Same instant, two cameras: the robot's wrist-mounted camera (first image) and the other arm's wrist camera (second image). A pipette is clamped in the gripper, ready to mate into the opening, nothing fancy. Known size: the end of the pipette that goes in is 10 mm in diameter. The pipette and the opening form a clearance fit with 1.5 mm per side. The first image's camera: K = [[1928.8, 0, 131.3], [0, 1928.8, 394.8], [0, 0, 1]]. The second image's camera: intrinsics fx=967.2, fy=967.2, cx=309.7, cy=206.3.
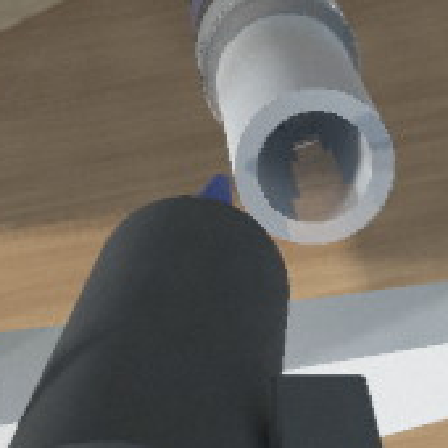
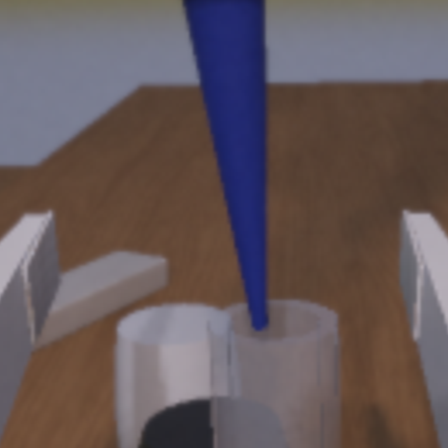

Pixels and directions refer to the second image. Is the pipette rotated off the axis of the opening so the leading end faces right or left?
right
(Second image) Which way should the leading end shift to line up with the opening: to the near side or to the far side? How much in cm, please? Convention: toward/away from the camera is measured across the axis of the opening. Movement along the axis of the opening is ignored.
far side, 1.06 cm
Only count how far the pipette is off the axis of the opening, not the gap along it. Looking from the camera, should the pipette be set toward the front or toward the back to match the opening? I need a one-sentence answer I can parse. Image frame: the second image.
It should be set toward the back.
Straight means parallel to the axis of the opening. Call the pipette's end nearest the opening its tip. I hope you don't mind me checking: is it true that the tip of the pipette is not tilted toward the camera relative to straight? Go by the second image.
Yes
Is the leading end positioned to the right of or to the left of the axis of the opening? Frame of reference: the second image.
left
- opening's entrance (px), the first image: x=314, y=167
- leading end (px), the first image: x=220, y=182
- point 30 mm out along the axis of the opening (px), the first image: x=341, y=245
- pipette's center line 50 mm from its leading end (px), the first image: x=186, y=306
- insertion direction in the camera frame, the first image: [0.00, -0.36, 0.93]
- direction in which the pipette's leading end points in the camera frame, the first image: [0.10, -0.32, 0.94]
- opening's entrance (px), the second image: x=273, y=321
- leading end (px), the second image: x=260, y=326
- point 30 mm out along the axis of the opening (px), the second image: x=267, y=107
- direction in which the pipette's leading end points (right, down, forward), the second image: [0.08, 0.94, 0.33]
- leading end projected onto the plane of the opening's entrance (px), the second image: x=260, y=351
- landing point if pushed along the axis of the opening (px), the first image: x=219, y=174
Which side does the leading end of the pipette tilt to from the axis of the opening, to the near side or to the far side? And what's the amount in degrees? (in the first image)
far side, 4°
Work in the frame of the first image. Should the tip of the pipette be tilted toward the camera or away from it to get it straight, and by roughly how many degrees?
Toward the camera, 4°
